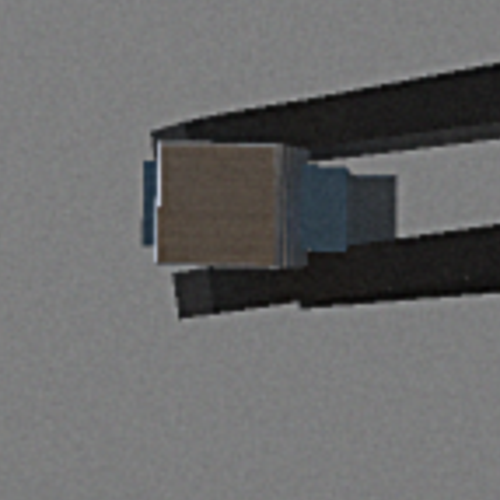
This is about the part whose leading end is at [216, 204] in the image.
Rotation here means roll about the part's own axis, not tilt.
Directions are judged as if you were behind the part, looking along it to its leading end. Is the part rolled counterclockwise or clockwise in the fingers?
counterclockwise
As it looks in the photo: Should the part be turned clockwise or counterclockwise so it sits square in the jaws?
counterclockwise
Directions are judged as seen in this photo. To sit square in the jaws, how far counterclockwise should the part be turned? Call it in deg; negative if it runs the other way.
10
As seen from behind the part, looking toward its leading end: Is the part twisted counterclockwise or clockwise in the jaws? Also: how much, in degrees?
counterclockwise, 10 deg
